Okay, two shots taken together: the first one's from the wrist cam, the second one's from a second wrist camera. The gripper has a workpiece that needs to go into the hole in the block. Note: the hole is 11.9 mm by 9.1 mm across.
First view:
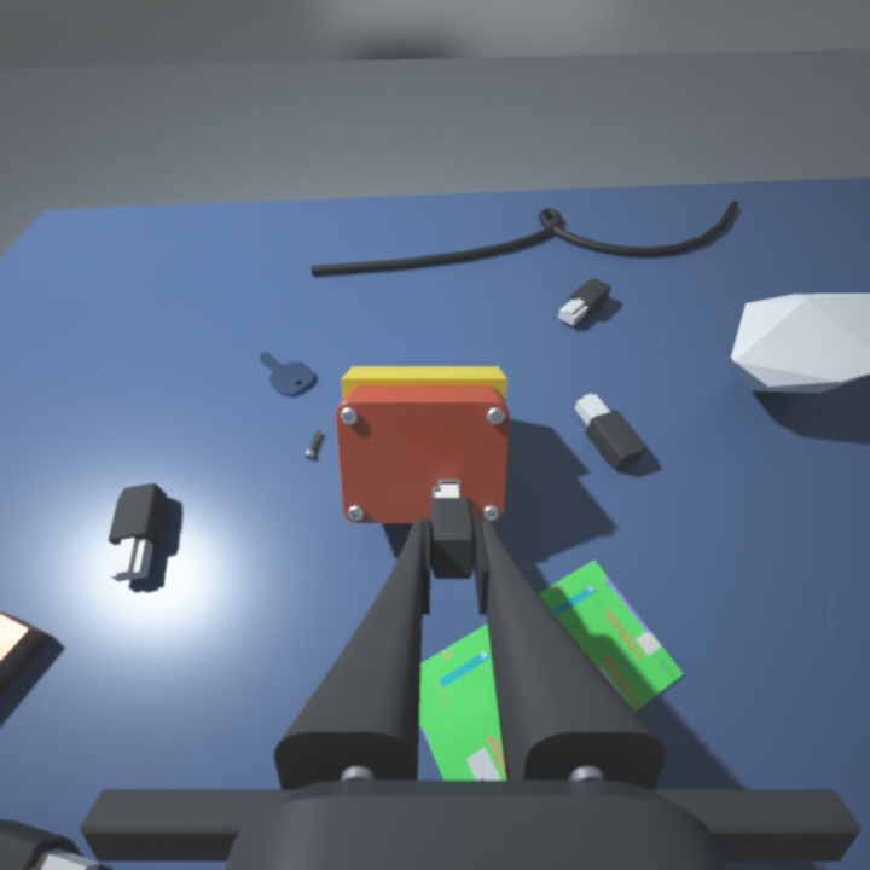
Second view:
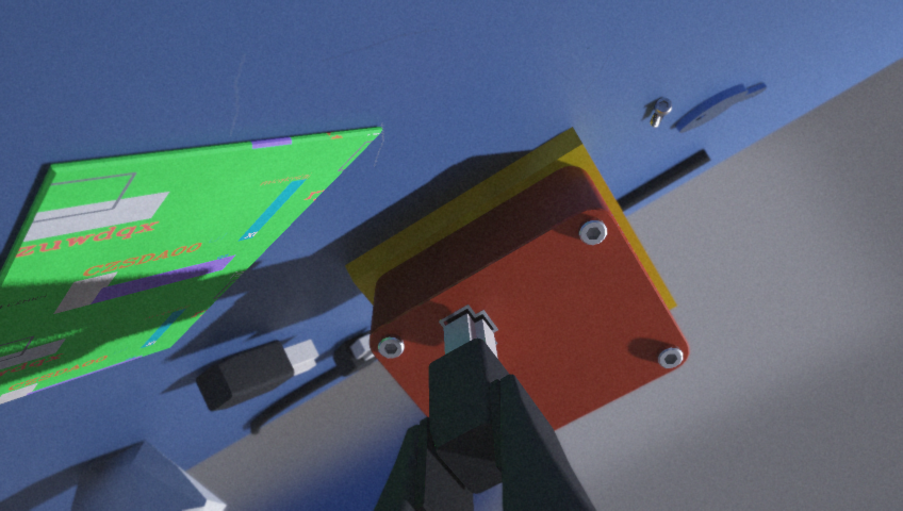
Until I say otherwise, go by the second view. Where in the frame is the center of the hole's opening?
(468, 332)
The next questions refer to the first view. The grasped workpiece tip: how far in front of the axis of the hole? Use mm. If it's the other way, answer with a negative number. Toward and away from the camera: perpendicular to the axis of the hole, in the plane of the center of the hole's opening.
-0.1
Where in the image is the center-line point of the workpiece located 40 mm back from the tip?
(453, 557)
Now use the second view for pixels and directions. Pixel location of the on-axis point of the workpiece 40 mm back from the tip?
(481, 454)
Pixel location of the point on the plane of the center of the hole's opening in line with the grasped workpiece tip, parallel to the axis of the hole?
(468, 332)
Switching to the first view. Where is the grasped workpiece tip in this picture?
(449, 497)
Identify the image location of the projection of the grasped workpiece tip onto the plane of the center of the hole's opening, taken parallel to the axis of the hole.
(449, 495)
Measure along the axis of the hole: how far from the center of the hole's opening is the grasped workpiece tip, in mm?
1.8 mm
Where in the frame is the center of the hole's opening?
(448, 495)
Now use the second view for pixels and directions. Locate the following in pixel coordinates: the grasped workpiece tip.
(468, 336)
